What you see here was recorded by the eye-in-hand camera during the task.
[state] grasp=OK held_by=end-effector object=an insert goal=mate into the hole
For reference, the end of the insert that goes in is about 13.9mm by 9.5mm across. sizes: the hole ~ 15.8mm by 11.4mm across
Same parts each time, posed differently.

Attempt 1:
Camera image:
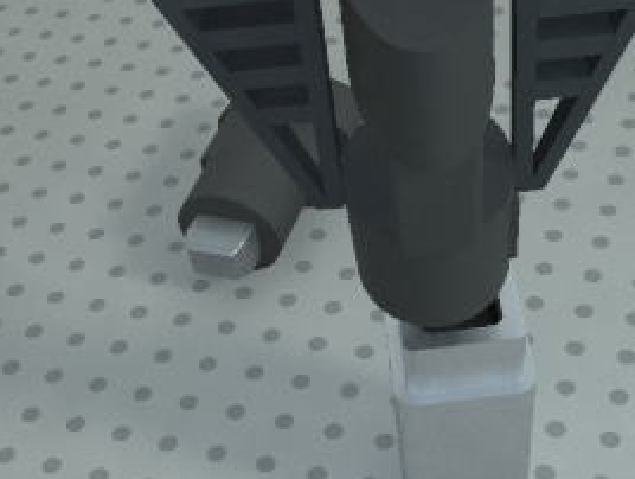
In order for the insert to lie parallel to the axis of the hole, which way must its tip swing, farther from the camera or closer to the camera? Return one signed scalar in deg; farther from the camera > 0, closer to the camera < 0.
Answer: -8
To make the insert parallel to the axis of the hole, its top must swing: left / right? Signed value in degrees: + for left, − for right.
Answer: -1
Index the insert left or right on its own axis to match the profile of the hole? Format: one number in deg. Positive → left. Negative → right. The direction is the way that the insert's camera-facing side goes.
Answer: -1
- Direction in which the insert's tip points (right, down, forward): [0.10, 0.45, 0.89]

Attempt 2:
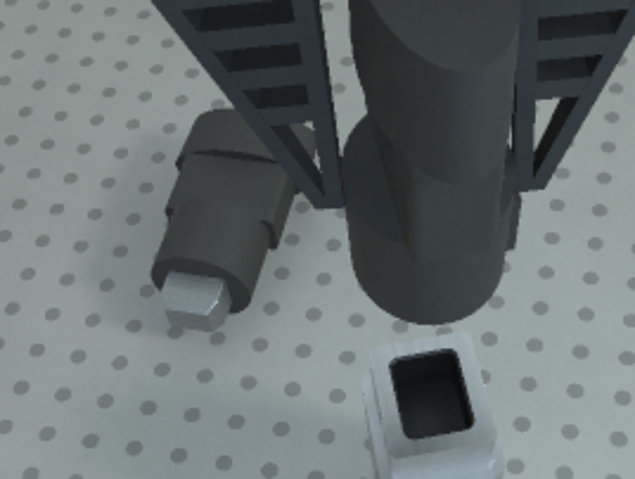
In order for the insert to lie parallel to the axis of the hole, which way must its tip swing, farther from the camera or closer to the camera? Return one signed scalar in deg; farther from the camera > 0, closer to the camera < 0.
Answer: -3
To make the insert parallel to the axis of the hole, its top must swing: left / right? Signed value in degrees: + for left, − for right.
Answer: +1
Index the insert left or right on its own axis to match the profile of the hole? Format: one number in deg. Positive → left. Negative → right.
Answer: +2
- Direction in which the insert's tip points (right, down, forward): [0.05, 0.41, 0.91]

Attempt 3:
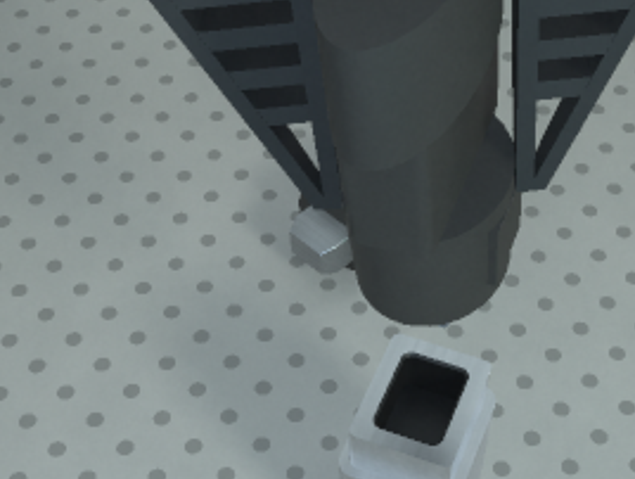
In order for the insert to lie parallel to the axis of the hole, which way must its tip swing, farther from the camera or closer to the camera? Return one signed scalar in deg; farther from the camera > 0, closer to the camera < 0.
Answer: -4
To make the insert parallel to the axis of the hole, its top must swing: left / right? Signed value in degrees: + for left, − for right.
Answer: -6
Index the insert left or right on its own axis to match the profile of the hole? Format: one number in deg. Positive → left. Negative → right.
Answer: 0
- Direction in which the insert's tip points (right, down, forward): [0.10, 0.45, 0.89]

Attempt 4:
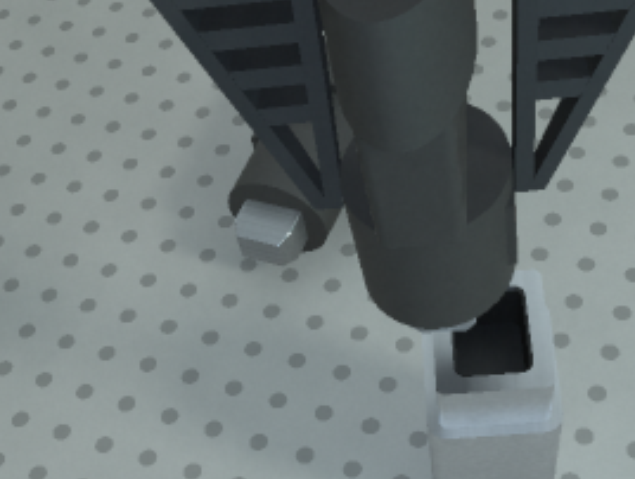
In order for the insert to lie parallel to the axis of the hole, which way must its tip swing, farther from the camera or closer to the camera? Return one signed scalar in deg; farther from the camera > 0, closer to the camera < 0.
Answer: +3
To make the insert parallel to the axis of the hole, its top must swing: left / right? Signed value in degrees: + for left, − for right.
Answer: -4
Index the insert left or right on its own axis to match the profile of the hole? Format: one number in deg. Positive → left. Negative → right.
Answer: -4
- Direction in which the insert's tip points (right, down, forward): [0.16, 0.51, 0.84]

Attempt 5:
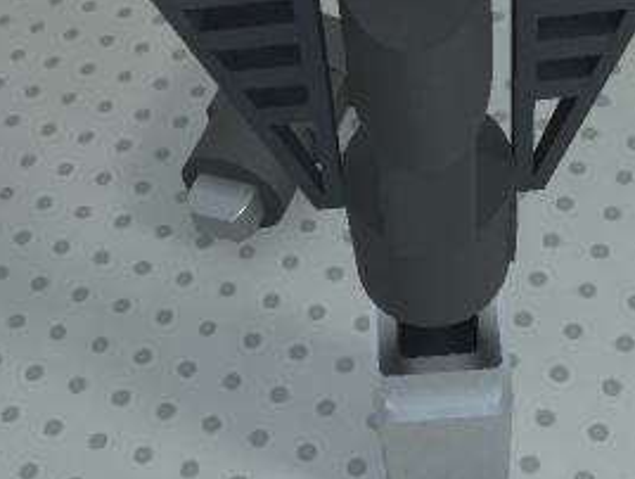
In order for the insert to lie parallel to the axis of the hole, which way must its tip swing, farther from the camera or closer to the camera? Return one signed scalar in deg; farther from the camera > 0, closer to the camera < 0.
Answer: 0
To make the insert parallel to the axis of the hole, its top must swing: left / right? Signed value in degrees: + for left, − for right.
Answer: 0
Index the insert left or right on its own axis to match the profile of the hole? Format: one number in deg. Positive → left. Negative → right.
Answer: 0
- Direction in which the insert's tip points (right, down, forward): [0.10, 0.45, 0.89]

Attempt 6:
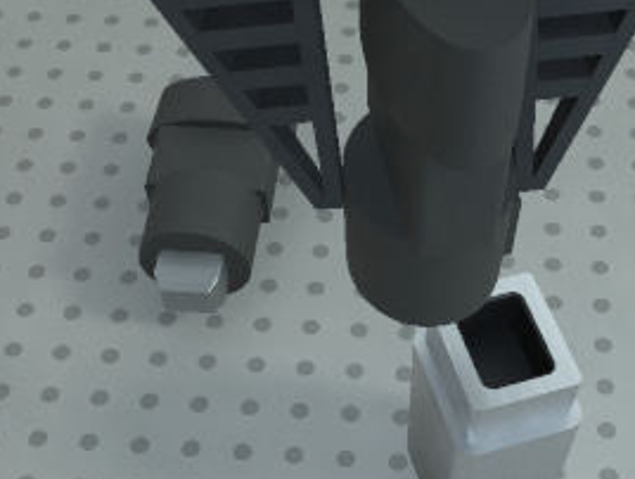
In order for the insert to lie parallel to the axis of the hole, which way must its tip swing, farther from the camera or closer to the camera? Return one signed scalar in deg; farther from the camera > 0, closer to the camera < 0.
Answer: -2
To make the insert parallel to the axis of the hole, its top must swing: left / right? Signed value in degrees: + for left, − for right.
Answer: 0
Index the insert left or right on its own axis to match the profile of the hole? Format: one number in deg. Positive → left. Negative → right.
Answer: -5
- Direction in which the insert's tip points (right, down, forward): [0.00, 0.45, 0.89]

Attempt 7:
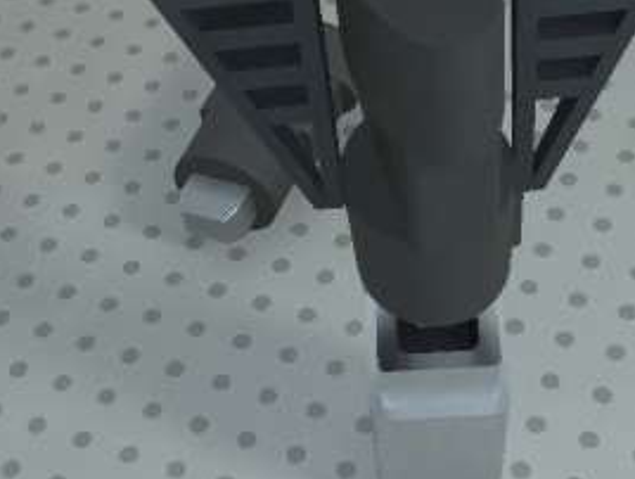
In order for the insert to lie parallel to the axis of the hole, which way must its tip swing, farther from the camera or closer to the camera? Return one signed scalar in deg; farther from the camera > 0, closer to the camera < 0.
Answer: -1
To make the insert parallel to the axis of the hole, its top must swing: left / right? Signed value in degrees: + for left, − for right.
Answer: -2
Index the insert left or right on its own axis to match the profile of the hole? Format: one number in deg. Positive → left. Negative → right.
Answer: +13
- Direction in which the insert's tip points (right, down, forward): [0.10, 0.45, 0.89]

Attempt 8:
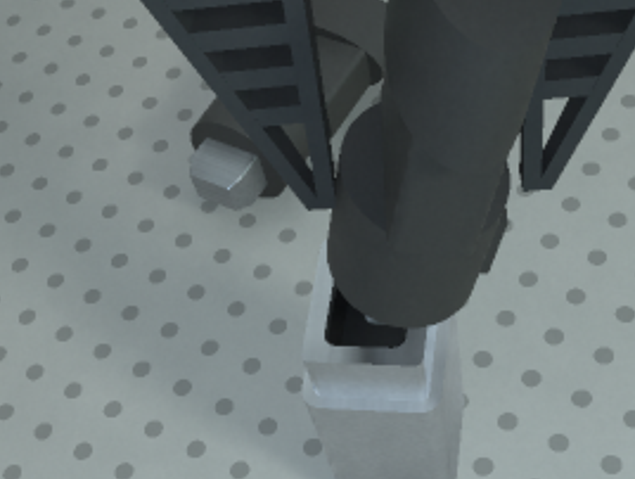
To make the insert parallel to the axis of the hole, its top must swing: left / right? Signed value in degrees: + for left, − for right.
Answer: +15
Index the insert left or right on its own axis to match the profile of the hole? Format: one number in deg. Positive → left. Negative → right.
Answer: +9
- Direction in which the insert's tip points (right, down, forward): [-0.13, 0.46, 0.88]
